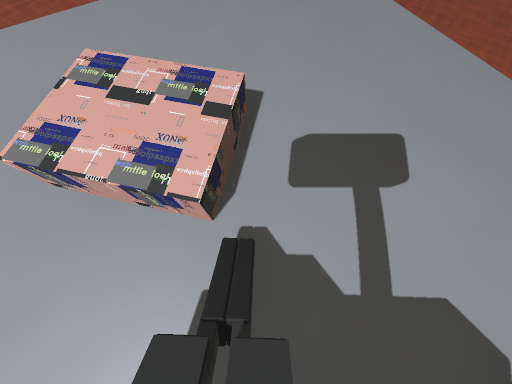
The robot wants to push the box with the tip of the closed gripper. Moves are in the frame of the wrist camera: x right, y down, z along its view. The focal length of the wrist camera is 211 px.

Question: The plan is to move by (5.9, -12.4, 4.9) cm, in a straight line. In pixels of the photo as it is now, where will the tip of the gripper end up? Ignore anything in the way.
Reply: (323, 67)

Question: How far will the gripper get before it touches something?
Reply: All the way

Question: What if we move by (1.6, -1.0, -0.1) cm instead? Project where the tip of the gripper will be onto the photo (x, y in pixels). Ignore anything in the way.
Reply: (269, 229)

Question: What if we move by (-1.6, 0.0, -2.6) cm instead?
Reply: (192, 267)

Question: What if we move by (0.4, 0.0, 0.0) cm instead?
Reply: (246, 248)
